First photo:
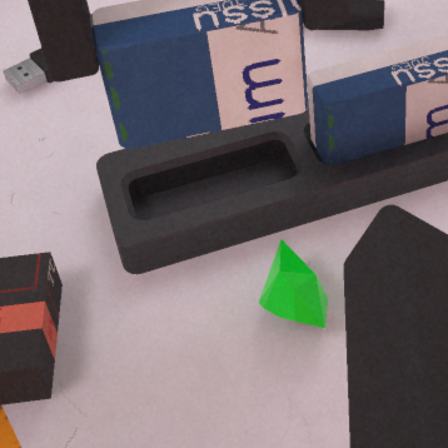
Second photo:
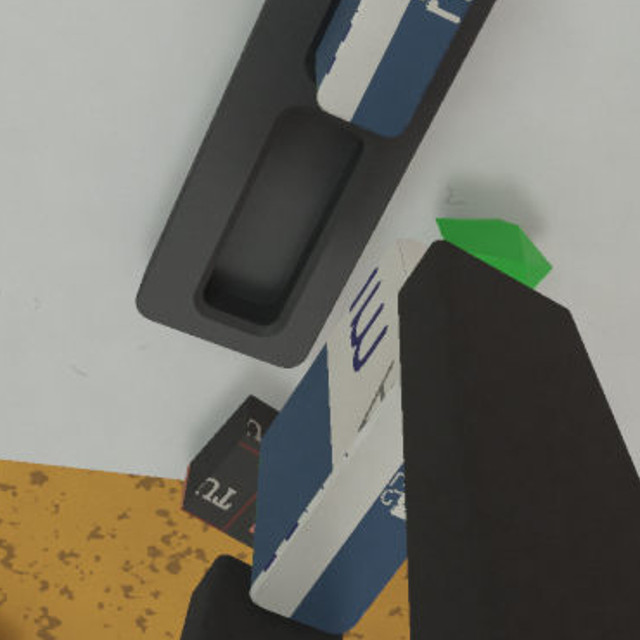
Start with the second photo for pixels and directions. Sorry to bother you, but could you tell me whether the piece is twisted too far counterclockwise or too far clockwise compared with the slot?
Clockwise

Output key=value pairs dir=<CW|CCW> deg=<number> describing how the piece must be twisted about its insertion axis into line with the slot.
dir=CCW deg=5

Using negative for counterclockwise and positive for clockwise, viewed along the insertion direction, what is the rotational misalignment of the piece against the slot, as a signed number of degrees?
+5°

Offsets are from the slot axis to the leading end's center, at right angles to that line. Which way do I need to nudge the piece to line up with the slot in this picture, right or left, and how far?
Left, 16.5 mm

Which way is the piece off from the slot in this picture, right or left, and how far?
Right, 16.5 mm

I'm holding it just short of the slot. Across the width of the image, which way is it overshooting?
To the right.

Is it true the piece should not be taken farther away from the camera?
Yes

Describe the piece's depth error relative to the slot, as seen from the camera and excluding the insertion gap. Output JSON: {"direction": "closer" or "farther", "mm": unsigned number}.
{"direction": "farther", "mm": 8.1}
